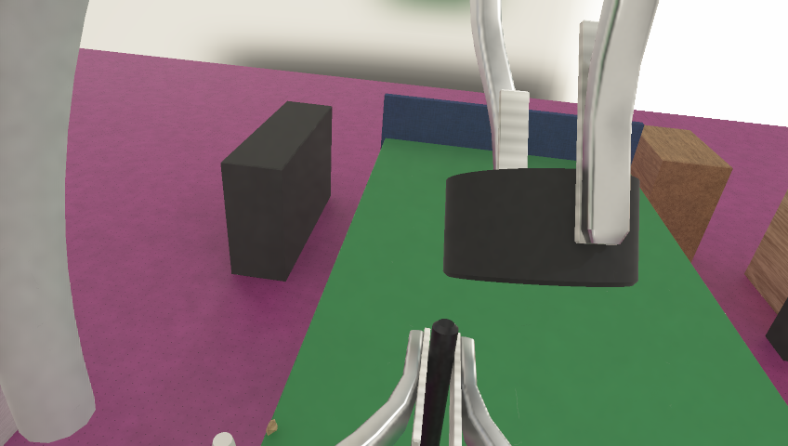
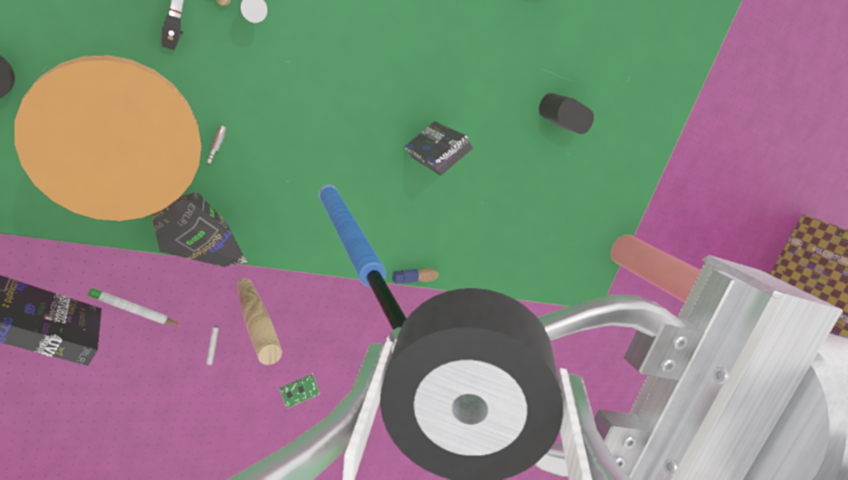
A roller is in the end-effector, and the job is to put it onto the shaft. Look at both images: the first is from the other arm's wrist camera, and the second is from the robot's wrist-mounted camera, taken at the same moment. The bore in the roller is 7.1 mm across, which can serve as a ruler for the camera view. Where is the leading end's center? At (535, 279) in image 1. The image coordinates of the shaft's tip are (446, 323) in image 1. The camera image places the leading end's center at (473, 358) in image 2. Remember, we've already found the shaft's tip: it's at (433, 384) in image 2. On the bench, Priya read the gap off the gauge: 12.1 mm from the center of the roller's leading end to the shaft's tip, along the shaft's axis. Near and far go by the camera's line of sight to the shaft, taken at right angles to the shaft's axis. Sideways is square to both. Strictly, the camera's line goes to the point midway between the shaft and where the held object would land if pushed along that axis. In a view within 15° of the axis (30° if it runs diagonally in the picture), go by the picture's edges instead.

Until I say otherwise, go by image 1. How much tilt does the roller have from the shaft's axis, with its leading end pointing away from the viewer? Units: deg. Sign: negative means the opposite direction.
-23
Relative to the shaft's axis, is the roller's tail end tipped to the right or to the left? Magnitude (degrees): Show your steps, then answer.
Leading end at (535, 279)
10 mm back along its center line: (537, 226)
If it were straight, that would be at (546, 231)
The difference has a component of 8.6 px to the left
At about 5.59 px/mm, that's 8.6 / 5.59 = 1.5 mm
Its tail end leans asin(1.5 / 10) = 9° that way, so its leading end points to the right
Answer: 9 deg left
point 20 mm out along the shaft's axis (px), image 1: (460, 231)
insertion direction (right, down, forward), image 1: [-0.09, 0.92, 0.37]
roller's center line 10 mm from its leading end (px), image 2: (471, 384)
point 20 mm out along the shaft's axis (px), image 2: (463, 439)
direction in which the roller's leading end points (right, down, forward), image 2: [0.12, -0.32, 0.94]
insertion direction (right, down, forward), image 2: [-0.31, -0.36, 0.88]
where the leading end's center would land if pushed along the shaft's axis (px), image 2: (453, 331)
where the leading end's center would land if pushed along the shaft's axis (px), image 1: (523, 333)
